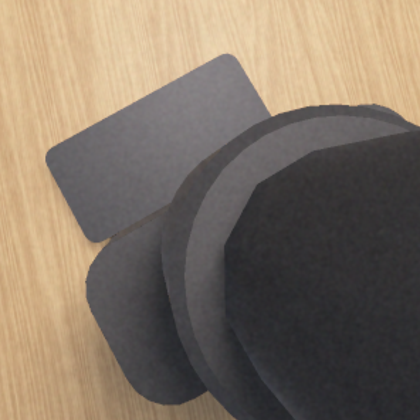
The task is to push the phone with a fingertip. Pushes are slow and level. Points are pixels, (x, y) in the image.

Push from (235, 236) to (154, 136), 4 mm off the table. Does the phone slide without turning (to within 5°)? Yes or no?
Yes
